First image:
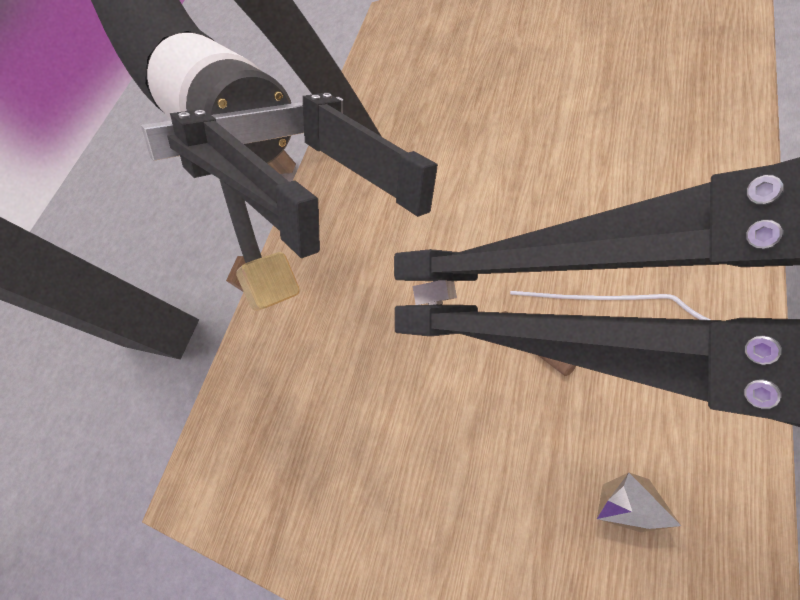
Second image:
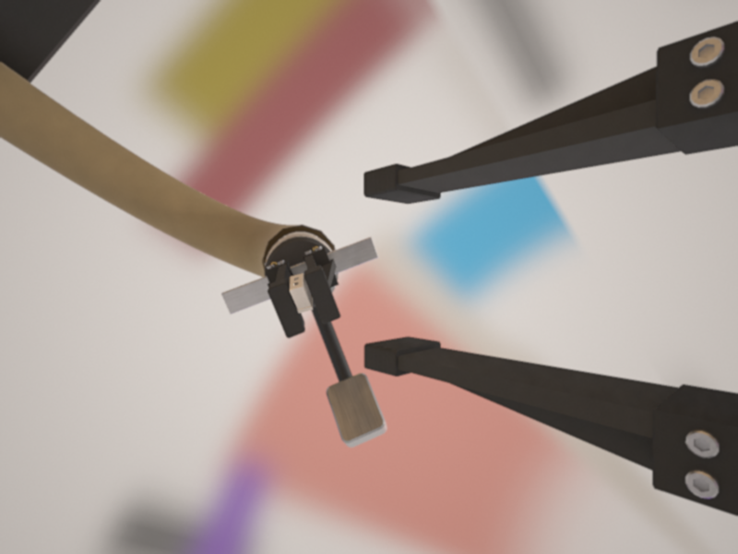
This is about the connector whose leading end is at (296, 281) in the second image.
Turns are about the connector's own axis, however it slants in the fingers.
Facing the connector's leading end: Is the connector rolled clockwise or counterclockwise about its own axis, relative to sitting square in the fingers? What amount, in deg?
11° clockwise
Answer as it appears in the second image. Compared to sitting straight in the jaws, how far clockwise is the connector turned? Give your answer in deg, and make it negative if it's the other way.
+11
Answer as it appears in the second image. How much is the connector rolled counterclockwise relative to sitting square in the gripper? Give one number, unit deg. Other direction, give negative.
-11
